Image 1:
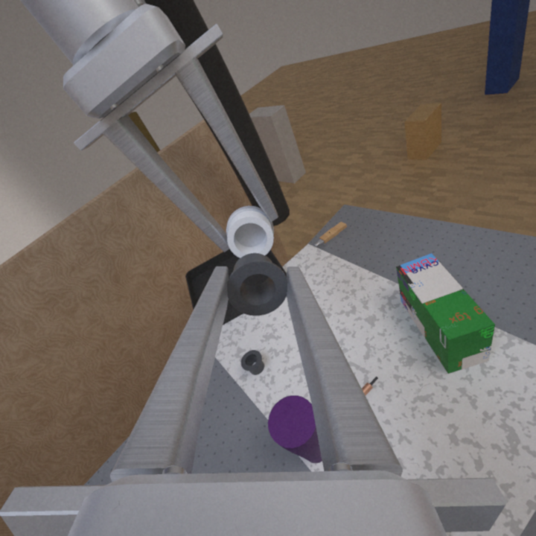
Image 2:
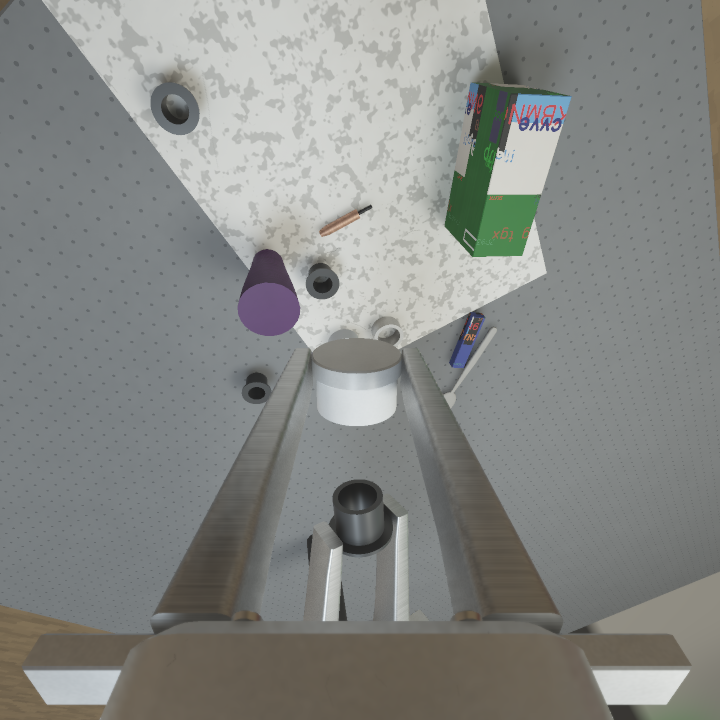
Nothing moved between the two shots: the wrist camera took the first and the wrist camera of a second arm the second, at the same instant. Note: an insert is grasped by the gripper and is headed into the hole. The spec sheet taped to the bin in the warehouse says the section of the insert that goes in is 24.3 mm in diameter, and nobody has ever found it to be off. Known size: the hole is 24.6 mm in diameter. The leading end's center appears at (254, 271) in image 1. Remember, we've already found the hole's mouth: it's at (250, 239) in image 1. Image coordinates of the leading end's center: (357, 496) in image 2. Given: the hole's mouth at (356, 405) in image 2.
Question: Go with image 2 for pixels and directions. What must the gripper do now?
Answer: Tilt the insert's rear end 4° left, pivoting on its leading end. Move the insert 2 mm toward the camera. Then slide it straight in.
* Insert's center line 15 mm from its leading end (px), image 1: (256, 283)
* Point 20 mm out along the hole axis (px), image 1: (250, 249)
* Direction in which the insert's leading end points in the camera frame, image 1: [-0.12, -0.43, 0.89]
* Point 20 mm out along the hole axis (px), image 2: (356, 444)
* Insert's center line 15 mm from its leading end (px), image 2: (359, 519)
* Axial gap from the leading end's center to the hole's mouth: 51 mm
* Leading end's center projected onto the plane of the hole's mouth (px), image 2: (357, 402)
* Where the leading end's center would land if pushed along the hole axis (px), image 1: (252, 240)
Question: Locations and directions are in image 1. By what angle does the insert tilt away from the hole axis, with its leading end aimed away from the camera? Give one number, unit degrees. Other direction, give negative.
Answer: 1
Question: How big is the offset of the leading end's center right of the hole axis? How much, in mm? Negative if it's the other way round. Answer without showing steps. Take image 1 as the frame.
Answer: 1
